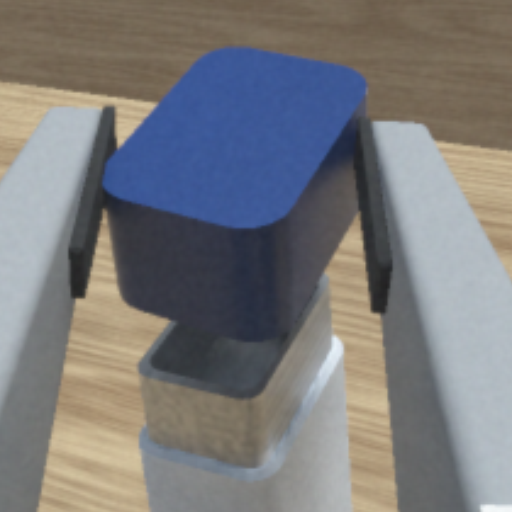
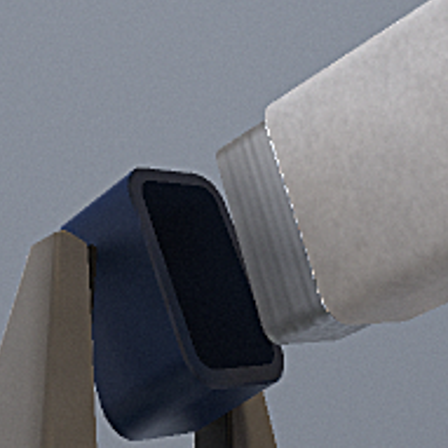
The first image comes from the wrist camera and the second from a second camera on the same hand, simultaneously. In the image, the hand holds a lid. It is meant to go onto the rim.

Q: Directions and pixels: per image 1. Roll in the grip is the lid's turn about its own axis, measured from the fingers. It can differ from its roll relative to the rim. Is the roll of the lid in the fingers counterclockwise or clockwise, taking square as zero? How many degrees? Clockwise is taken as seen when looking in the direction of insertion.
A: clockwise, 23 degrees

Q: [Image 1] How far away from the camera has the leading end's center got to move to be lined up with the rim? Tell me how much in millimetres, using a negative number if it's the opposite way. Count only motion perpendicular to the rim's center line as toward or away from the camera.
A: 0

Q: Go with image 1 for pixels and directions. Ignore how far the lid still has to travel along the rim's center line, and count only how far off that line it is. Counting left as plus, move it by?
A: 2 mm

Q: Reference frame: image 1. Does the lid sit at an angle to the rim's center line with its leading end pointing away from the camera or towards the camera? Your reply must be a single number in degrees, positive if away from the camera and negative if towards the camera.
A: 8

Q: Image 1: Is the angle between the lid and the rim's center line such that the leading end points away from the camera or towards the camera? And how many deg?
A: away, 8 degrees

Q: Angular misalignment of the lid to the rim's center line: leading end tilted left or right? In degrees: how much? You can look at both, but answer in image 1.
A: left, 1 degree

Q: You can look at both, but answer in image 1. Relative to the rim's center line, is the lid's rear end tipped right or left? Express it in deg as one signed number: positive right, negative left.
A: 1

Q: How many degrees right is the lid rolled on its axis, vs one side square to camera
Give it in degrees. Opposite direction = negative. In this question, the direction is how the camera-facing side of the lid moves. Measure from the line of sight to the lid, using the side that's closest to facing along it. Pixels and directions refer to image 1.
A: -27

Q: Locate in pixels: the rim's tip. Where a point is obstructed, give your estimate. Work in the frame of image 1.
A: [237, 321]

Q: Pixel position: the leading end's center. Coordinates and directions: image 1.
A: [246, 238]

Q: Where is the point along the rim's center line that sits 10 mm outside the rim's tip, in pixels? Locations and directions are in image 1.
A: [228, 236]

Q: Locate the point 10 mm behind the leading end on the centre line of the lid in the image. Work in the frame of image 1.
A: [241, 153]

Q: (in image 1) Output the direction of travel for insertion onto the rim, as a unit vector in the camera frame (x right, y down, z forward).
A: [0.10, 0.89, 0.45]

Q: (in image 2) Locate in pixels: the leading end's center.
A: [206, 269]

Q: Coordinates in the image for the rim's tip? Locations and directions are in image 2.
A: [278, 241]

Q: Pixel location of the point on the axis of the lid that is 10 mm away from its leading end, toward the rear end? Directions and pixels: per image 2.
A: [147, 311]

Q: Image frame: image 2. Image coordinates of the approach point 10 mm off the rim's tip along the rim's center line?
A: [217, 275]

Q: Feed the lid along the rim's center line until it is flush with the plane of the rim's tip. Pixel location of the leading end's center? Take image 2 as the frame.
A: [267, 236]

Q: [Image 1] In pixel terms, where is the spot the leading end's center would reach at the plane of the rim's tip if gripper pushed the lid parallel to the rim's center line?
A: [255, 321]

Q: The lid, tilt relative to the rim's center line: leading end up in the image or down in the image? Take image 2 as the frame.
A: up

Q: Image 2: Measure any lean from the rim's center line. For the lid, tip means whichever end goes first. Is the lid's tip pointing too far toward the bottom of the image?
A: No

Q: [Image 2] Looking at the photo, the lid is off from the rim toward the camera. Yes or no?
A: Yes

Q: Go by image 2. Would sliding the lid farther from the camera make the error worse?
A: No
